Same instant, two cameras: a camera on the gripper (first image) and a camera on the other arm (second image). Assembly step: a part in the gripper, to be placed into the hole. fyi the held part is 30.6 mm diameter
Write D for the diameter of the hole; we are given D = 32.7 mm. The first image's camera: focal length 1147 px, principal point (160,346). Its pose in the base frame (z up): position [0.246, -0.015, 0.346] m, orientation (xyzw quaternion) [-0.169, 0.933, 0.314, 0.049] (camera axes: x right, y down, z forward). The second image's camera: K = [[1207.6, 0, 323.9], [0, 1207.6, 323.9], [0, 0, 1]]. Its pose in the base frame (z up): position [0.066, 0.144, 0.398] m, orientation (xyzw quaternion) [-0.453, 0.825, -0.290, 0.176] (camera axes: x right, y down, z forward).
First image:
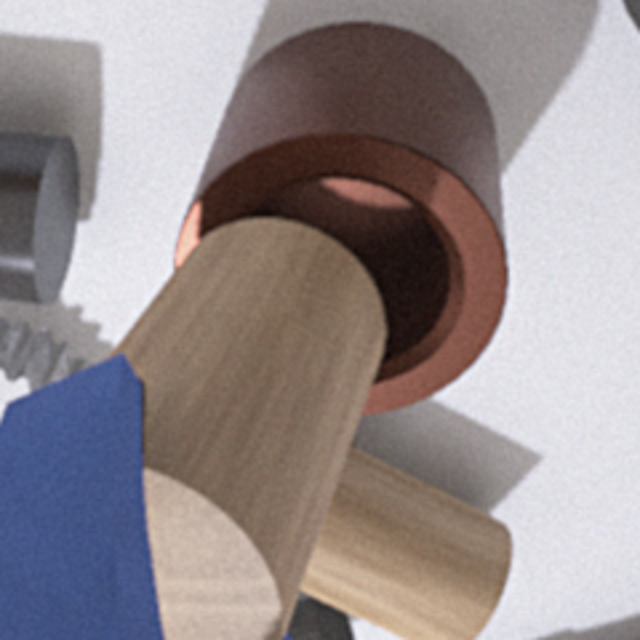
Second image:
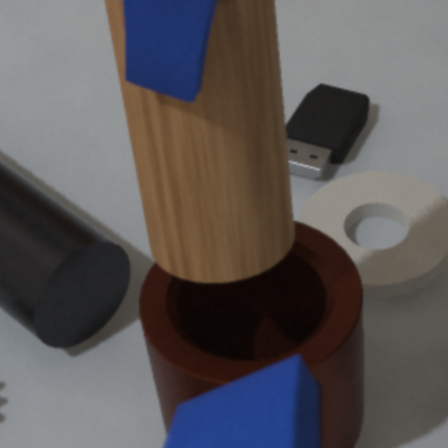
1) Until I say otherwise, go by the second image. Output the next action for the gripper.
Swing the part's rear end 9.8° to the near side, pivoting on its tip. Move the part 4 mm right and 6 mm to the near side. Then guide it straight in.
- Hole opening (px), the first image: (335,287)
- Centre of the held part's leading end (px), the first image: (273,322)
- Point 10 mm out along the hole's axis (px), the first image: (330,325)
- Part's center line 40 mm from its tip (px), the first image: (186,483)
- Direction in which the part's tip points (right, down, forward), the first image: [0.32, -0.46, 0.83]
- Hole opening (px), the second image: (250,294)
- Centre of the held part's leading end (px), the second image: (222,237)
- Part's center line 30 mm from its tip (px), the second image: (205,113)
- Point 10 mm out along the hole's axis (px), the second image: (247,262)
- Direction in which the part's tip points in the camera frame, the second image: [0.05, 0.76, 0.65]
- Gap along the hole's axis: 12 mm
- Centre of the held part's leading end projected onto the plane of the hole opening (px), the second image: (227,275)
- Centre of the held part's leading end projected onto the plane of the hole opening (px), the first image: (283,277)
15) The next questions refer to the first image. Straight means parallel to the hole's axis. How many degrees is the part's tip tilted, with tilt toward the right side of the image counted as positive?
7.9°
